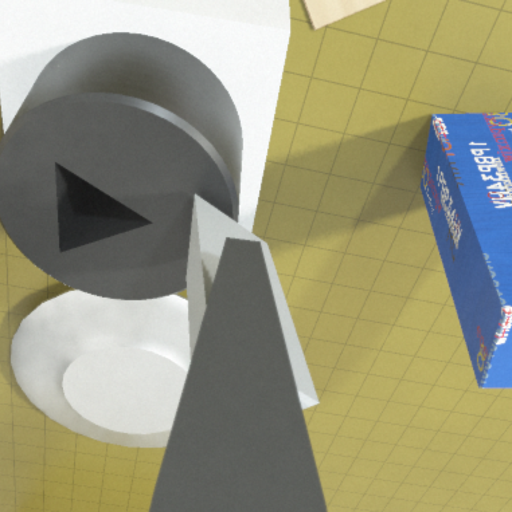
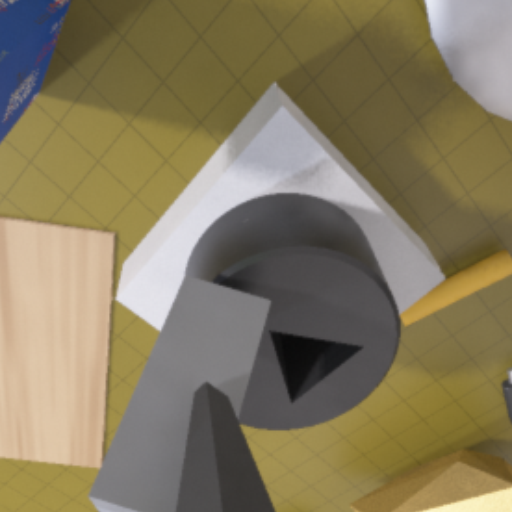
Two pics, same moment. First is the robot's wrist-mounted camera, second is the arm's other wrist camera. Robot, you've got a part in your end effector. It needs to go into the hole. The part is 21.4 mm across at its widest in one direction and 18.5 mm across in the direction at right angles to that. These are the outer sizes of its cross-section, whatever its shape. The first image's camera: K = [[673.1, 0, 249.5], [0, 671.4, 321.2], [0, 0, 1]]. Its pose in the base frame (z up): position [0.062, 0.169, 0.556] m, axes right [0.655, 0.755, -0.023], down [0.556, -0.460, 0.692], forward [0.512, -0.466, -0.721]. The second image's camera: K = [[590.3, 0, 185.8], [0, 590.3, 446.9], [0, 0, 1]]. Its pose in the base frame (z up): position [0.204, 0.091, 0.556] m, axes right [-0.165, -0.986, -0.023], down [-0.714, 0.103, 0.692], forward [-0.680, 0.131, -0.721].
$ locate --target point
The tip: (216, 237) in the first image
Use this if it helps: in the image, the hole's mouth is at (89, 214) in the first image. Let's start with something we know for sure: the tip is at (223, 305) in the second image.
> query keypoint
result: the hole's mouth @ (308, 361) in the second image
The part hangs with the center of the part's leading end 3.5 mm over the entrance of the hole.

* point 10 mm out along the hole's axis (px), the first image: (81, 239)
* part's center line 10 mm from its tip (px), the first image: (218, 254)
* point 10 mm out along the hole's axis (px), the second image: (312, 384)
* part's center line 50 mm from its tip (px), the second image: (167, 463)
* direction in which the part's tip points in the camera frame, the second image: [0.26, -0.77, 0.59]
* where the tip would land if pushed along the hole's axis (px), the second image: (223, 298)
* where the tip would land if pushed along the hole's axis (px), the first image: (216, 229)
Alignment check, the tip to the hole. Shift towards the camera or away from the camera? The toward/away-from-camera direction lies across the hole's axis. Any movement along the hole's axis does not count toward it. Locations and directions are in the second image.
away
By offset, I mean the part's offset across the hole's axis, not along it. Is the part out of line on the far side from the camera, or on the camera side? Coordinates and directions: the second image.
On the camera side, 24 mm.
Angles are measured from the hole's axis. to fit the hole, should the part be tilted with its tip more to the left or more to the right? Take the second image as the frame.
left
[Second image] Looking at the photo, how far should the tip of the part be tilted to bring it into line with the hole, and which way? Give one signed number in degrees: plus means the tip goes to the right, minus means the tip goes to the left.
-15°
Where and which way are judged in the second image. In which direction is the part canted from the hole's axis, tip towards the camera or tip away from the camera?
towards
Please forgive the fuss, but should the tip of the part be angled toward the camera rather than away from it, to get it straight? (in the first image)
Yes
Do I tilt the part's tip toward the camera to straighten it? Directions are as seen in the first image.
Yes.
